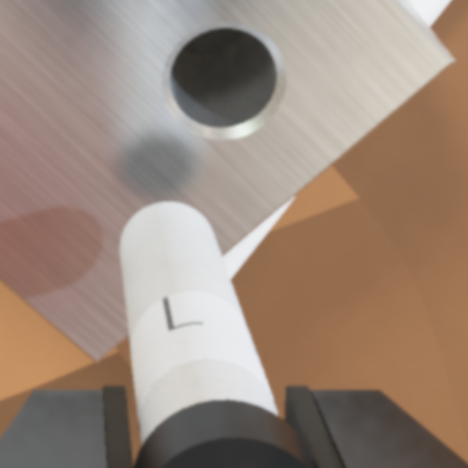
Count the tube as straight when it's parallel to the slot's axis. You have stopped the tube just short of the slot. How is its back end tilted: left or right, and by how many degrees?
Right, 2.7°
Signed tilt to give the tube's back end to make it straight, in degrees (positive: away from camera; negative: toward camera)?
+9.9°
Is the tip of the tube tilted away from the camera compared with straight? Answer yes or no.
yes
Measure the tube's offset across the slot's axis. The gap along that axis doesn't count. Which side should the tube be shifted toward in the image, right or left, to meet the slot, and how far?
Right, 11.8 mm
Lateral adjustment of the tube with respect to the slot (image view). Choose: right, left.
Right
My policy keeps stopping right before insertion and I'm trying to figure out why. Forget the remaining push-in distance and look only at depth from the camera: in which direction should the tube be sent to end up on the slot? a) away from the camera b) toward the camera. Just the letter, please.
b
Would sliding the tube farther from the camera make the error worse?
Yes
